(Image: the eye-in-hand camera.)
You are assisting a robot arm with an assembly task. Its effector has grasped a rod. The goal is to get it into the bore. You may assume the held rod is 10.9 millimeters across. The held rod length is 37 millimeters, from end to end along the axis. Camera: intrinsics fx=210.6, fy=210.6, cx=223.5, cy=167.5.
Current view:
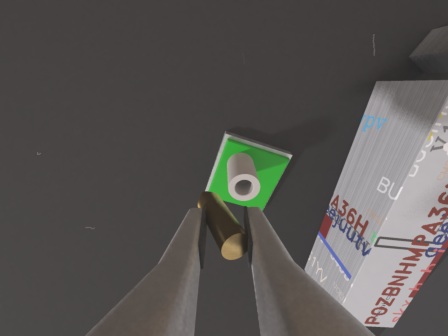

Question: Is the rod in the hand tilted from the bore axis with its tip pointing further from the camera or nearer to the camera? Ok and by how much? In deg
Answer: further, 5 degrees
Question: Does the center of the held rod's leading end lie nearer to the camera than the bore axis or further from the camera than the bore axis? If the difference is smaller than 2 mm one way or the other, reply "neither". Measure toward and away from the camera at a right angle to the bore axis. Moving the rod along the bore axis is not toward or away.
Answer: nearer
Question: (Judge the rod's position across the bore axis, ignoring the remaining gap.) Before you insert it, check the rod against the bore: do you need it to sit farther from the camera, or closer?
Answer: Farther
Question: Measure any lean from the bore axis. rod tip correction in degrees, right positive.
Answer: 21
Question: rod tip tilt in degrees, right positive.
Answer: -21
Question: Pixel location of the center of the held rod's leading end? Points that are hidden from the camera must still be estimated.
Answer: (205, 195)
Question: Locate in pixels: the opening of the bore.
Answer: (244, 187)
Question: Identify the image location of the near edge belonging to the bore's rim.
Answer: (244, 180)
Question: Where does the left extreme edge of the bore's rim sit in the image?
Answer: (235, 188)
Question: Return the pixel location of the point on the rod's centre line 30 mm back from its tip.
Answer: (228, 234)
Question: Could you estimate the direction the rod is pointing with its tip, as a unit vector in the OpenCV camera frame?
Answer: [-0.37, -0.35, 0.86]
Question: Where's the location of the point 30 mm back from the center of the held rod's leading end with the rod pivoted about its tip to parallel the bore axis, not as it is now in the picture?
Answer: (199, 244)
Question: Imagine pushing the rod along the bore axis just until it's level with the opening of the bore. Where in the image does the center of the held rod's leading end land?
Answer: (208, 169)
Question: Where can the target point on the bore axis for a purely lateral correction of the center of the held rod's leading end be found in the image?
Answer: (249, 216)
